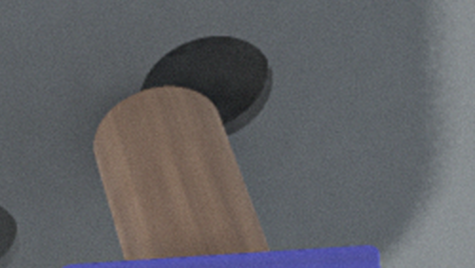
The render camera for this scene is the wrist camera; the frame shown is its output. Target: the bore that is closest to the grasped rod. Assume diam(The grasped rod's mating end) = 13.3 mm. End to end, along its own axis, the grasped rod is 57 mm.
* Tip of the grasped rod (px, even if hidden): [155, 131]
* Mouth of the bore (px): [206, 91]
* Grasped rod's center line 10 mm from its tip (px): [177, 197]
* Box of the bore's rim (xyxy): [139, 35, 272, 144]
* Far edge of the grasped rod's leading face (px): [169, 167]
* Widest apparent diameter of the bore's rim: 137 px
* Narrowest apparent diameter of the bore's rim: 102 px
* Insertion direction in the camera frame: [-0.21, -0.73, 0.65]
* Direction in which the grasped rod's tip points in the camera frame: [-0.21, -0.73, 0.65]
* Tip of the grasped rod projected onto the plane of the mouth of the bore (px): [155, 130]
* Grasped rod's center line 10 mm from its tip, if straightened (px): [177, 197]
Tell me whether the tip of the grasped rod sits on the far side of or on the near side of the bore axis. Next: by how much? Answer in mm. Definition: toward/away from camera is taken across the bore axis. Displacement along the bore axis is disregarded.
3 mm to the far side
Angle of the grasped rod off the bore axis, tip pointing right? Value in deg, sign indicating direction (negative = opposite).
0.0
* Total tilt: 0.0°
